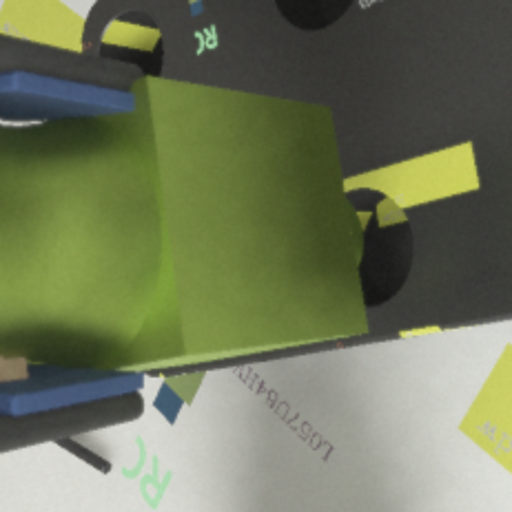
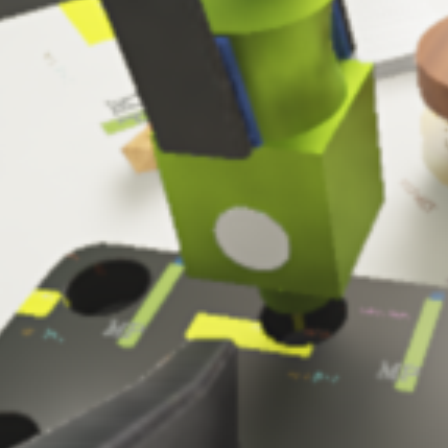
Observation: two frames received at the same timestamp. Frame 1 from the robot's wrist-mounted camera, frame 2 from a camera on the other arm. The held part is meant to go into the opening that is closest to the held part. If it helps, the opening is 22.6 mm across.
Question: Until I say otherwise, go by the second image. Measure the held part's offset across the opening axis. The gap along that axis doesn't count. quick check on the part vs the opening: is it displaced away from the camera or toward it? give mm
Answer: toward the camera, 1.6 mm

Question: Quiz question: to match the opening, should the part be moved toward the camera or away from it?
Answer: Away from it

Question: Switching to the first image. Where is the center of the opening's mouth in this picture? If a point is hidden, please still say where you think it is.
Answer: [361, 246]

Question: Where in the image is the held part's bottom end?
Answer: [321, 240]

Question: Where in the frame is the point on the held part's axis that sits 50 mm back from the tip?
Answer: [105, 241]

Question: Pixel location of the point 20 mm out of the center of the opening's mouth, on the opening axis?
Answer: [294, 247]

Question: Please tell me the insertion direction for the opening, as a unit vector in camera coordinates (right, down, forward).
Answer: [0.62, 0.02, 0.78]

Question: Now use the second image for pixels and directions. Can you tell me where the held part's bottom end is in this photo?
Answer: [299, 287]

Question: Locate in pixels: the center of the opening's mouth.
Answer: [303, 314]

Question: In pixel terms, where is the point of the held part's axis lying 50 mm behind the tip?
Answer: [270, 118]

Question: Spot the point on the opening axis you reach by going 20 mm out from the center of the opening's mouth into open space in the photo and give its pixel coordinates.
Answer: [293, 255]

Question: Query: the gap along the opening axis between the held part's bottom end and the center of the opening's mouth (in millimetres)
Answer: 10.9 mm

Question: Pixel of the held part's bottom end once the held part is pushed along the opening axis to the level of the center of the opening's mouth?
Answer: [304, 318]

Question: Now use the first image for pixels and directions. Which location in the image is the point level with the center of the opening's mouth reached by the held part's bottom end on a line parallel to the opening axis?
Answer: [356, 240]

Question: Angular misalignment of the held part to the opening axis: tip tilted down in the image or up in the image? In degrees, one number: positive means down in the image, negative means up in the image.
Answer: 0.0
